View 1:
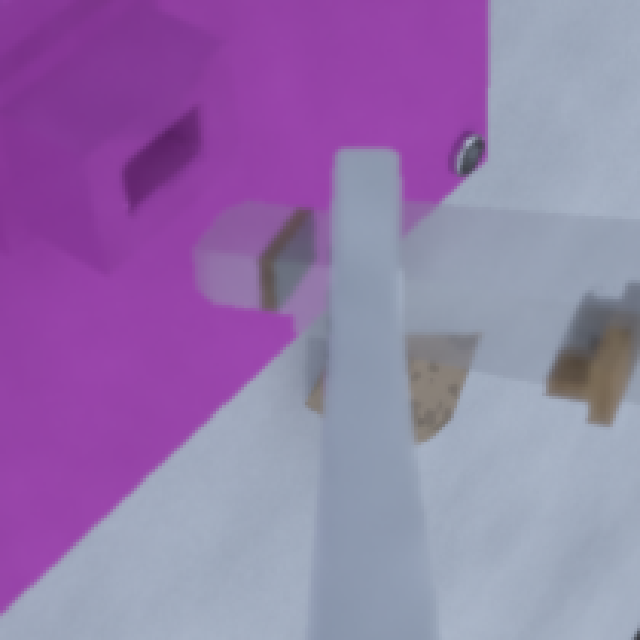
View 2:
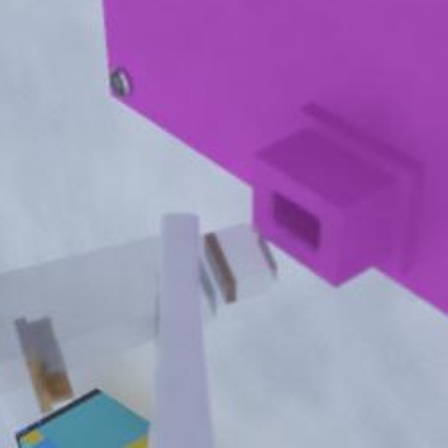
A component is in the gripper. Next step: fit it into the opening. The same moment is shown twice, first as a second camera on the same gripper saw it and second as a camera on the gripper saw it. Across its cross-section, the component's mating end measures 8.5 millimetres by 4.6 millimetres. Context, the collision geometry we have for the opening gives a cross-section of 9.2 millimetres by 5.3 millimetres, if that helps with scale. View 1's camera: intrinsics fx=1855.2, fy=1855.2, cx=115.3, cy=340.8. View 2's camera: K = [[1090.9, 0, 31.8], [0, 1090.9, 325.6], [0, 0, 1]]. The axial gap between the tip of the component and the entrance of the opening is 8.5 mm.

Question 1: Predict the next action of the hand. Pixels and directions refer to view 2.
Swing the component's rear end 12° down in the image and 17° closer to the camera, pivoting on its leading end. Twist it 14° counterclockwise, as seen from its rear end. Move the component 2.2 mm up in the image and 4.1 mm farther from the camera. Then guide it straight in.

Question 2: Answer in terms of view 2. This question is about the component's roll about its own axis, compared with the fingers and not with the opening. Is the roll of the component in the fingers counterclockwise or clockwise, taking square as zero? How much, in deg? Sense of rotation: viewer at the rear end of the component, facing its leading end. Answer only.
Clockwise, 11°

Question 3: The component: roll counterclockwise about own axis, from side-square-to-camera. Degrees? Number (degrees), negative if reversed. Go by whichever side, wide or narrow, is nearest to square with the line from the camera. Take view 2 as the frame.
33
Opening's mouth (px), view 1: (167, 160)
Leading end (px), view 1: (211, 248)
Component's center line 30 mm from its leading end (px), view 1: (595, 303)
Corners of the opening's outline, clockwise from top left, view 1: (124, 168), (201, 105), (207, 152), (133, 215)
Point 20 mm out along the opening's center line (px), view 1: (361, 263)
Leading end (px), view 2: (267, 253)
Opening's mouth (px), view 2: (293, 220)
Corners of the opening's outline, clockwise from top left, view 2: (271, 190), (318, 220), (316, 252), (270, 221)
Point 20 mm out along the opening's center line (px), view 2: (175, 284)
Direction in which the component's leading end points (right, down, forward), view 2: [0.96, -0.29, 0.02]
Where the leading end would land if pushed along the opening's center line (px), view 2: (317, 226)
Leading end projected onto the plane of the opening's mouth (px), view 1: (133, 204)
